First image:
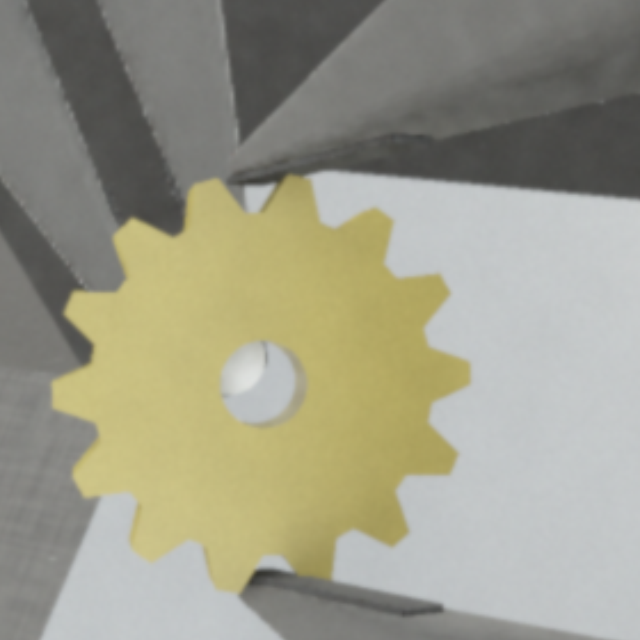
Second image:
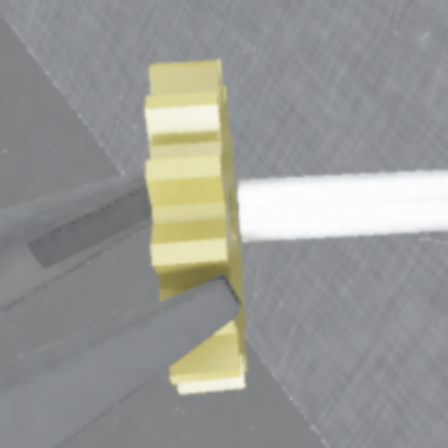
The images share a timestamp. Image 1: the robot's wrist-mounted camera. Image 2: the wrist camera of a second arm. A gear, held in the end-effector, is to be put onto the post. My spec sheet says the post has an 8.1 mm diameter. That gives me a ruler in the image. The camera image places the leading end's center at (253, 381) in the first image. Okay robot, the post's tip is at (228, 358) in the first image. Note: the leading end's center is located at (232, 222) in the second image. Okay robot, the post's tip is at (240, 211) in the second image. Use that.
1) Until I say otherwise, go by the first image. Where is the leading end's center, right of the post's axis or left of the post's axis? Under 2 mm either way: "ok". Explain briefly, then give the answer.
Leading end at (253, 381), post at (228, 358)
Gap along the axis ≈ 1.1 mm
Pushed straight on, it lands at (253, 381)
Its miss has a component of 24.4 px right
Scale that way ≈ 9.08 px/mm
Offset = 24.4 / 9.08 = 2.7 mm
Final answer: Right
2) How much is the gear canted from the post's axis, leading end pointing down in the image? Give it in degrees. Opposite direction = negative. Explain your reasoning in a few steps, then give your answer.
Leading end at (253, 381)
10 mm back along its center line: (265, 385)
If it were straight, that would be at (262, 382)
The difference has a component of 2.1 px down in the image
At about 9.76 px/mm, that's 2.1 / 9.76 = 0.2 mm
Its back end leans asin(0.2 / 10) = 1° that way, so its leading end points up in the image
Final answer: -1
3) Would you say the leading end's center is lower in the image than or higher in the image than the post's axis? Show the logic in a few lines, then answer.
Leading end at (253, 381), post at (228, 358)
Gap along the axis ≈ 1.1 mm
Pushed straight on, it lands at (253, 381)
Its miss has a component of 23.0 px down in the image
Scale that way ≈ 9.1 px/mm
Offset = 23.0 / 9.1 = 2.5 mm
Final answer: Lower
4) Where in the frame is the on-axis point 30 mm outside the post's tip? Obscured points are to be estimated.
(251, 358)
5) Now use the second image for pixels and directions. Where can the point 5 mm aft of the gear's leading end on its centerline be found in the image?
(194, 225)
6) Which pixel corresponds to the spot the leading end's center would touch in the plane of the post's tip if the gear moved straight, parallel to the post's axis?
(240, 221)
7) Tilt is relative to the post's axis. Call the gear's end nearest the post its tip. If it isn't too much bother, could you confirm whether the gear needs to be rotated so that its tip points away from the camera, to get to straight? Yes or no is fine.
Yes
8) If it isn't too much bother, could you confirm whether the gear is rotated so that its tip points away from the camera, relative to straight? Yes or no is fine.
No
